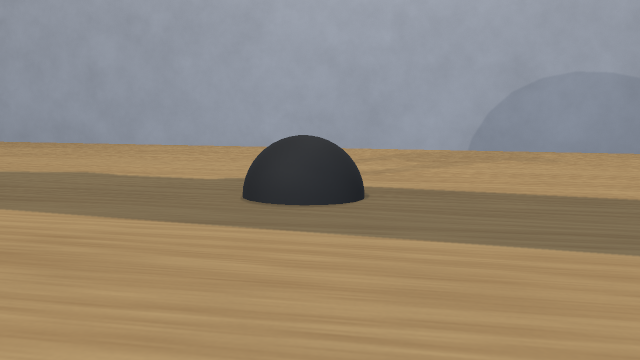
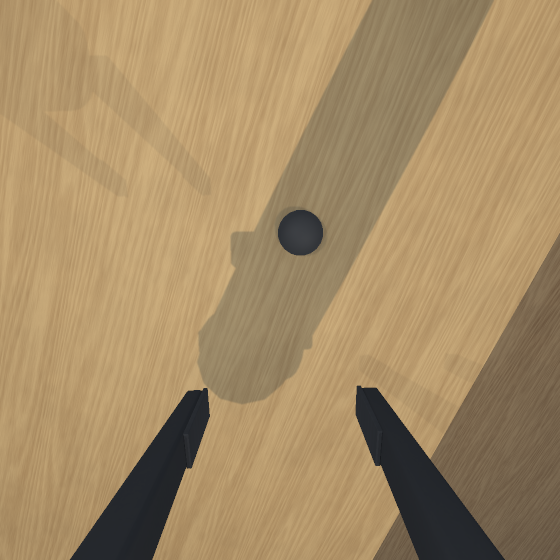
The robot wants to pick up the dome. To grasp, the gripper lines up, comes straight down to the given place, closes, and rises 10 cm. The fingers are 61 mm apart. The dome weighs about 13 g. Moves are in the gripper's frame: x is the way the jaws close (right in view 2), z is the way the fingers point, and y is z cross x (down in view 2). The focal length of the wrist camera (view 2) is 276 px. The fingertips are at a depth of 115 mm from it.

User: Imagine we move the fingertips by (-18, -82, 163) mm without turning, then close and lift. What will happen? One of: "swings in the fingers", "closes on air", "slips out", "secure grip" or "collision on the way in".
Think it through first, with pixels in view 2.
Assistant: Open fingertips: (226, 209) and (292, 208)
Their height above the table: 10 mm
Way in: a finger hits the dome at (298, 215).
Answer: collision on the way in

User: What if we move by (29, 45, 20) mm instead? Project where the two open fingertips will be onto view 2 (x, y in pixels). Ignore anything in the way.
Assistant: (279, 451) and (396, 449)

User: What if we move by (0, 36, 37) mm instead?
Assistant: (229, 414) and (335, 413)

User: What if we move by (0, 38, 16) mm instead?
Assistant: (222, 446) and (343, 444)

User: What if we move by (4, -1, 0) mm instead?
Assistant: (218, 398) and (365, 396)

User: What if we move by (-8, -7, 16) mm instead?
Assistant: (199, 365) and (329, 363)

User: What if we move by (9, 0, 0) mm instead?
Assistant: (230, 401) and (377, 399)

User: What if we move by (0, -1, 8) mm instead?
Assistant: (213, 388) and (351, 385)
